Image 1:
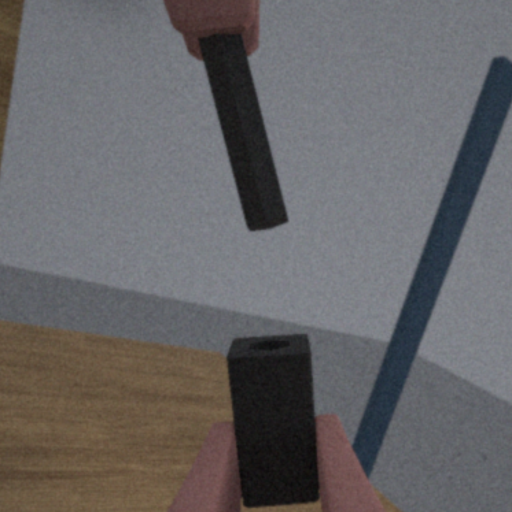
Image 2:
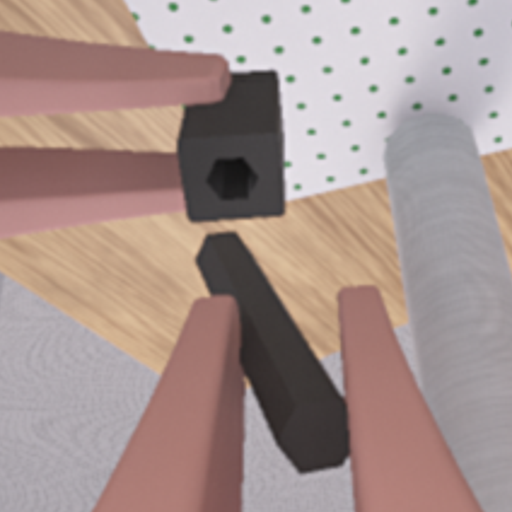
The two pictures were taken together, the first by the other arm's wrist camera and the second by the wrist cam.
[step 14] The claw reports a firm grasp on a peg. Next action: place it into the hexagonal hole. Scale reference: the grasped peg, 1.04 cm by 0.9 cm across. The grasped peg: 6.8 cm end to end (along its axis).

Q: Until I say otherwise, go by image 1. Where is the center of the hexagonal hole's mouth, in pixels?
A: (269, 345)

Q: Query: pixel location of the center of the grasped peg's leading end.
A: (268, 224)

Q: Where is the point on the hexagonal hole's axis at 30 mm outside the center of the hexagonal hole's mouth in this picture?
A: (258, 211)

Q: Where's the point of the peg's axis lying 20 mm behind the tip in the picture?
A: (244, 131)

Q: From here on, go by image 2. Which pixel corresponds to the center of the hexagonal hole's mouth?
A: (232, 179)

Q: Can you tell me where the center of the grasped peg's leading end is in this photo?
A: (223, 255)

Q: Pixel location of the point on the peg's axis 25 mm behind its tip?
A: (249, 305)

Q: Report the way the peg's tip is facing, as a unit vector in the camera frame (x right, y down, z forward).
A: [-0.32, -0.30, 0.90]

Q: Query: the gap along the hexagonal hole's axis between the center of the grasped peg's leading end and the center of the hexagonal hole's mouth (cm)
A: 2.72

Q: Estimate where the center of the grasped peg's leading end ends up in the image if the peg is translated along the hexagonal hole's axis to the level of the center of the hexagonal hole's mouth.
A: (229, 188)

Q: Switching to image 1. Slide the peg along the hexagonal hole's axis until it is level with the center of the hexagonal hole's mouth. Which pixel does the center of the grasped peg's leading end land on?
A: (277, 345)

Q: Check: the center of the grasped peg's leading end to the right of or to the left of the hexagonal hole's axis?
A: right

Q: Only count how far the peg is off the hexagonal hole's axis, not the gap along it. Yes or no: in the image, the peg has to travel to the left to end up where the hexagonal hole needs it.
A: Yes

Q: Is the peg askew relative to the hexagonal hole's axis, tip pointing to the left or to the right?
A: right

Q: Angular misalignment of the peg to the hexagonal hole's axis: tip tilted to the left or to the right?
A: right

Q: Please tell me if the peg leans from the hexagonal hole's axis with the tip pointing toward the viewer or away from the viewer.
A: toward

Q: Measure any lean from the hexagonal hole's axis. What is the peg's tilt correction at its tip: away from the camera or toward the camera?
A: The tip needs 14° away from the camera.

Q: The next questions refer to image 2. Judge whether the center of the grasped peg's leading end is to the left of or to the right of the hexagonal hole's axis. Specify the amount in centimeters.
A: 0.03 cm left
